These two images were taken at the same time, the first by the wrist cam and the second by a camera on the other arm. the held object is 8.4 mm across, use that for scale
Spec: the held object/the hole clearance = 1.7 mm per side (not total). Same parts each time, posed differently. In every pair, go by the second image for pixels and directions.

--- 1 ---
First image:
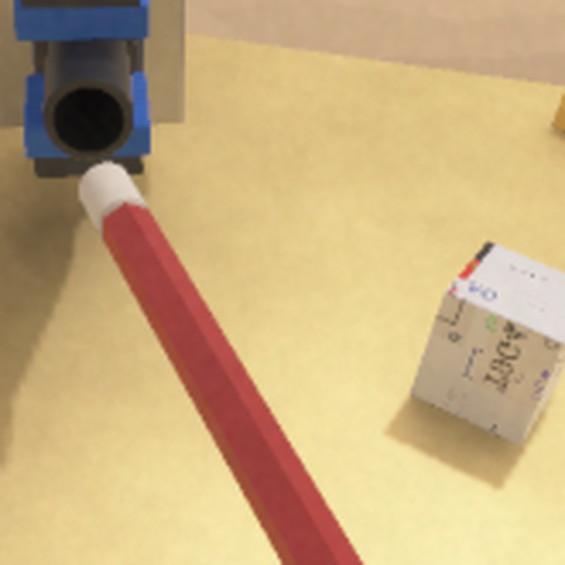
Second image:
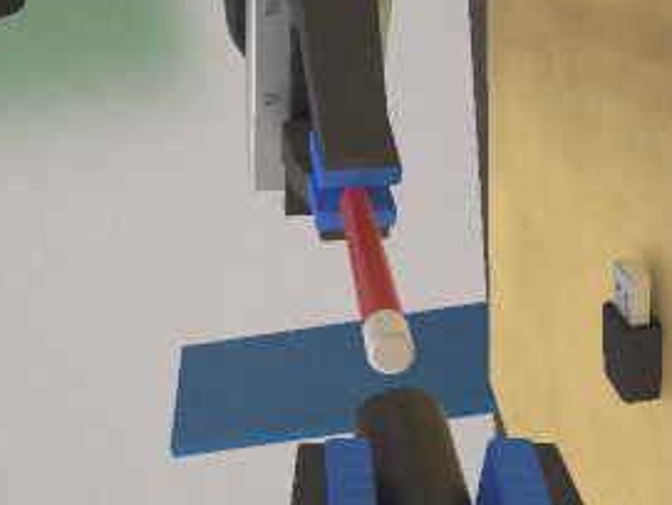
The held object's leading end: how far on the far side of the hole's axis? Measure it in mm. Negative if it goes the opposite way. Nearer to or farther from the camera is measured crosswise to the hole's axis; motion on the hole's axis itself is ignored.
2.3

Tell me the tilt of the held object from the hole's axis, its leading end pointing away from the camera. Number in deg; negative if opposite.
-18

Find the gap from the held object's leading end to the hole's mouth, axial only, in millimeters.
17.2 mm

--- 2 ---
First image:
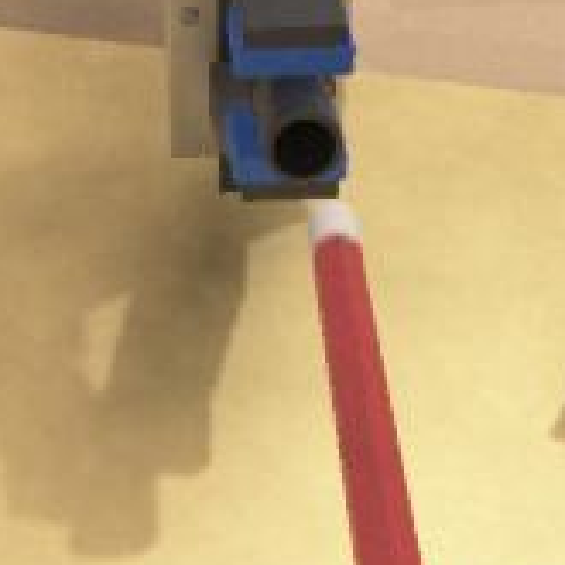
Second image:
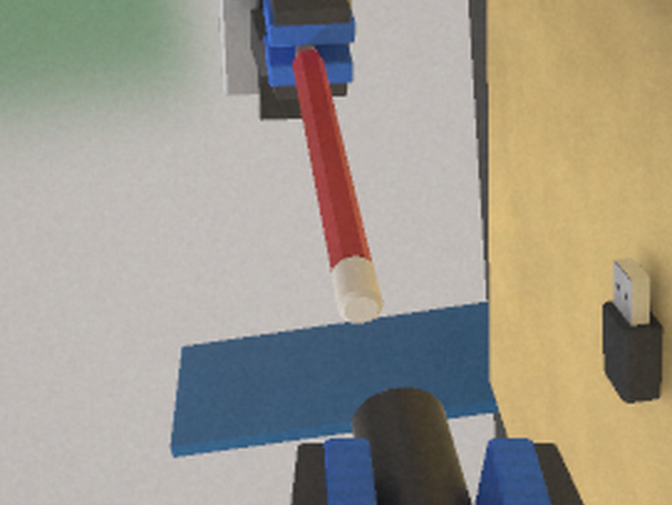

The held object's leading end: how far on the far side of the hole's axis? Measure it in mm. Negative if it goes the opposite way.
1.0

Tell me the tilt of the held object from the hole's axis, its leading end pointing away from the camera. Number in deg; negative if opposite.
2

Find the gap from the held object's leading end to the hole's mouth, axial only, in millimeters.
29.4 mm
